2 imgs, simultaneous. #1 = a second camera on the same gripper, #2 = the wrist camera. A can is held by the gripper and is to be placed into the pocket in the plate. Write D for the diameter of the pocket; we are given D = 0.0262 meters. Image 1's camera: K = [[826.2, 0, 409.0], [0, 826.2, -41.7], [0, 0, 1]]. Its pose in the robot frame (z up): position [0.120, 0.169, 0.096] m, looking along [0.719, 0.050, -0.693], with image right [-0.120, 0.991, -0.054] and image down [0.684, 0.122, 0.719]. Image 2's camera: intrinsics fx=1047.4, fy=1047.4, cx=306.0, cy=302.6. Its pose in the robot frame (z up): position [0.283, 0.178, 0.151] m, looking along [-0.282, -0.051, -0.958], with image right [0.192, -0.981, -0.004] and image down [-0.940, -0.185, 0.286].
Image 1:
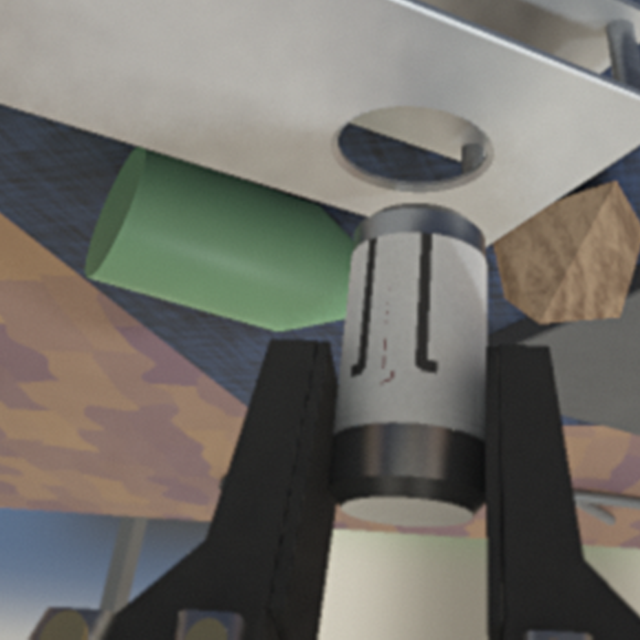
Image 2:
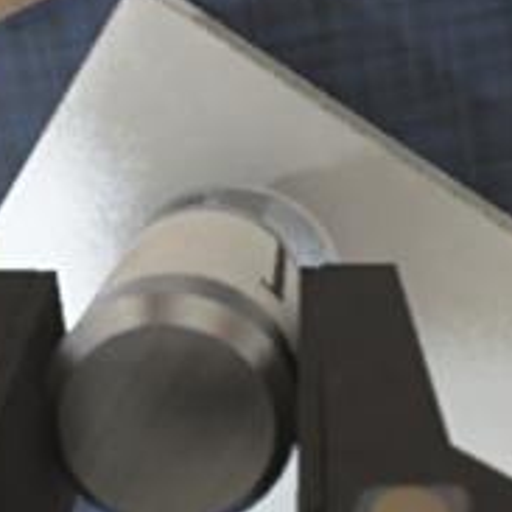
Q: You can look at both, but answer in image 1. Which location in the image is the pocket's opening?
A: (412, 152)
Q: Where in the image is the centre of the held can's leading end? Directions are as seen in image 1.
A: (420, 228)
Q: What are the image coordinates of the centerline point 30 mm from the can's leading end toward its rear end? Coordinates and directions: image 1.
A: (410, 430)
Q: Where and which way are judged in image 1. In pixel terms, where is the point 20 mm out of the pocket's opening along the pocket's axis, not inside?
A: (405, 265)
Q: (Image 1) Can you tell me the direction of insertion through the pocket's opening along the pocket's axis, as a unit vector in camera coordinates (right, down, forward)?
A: [0.05, -0.72, 0.69]
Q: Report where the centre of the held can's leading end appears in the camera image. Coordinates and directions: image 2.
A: (211, 290)
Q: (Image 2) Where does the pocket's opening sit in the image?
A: (234, 290)
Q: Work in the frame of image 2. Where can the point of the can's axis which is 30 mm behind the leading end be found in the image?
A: (181, 382)
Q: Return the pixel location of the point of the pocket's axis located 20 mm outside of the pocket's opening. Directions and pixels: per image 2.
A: (221, 339)
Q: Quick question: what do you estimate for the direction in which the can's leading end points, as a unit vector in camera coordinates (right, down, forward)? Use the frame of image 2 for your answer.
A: [0.00, -0.29, 0.96]
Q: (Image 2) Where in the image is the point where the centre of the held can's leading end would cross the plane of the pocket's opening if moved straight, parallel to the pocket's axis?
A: (220, 264)
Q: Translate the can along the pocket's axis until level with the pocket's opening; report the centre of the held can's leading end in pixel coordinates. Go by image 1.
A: (423, 162)
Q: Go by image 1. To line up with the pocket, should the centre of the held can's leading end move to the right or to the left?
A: left
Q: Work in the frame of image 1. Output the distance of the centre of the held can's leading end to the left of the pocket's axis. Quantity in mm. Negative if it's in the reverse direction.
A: -2.1
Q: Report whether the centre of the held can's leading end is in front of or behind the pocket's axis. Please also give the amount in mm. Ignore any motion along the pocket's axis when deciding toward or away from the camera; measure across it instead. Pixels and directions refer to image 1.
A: behind, 3.2 mm
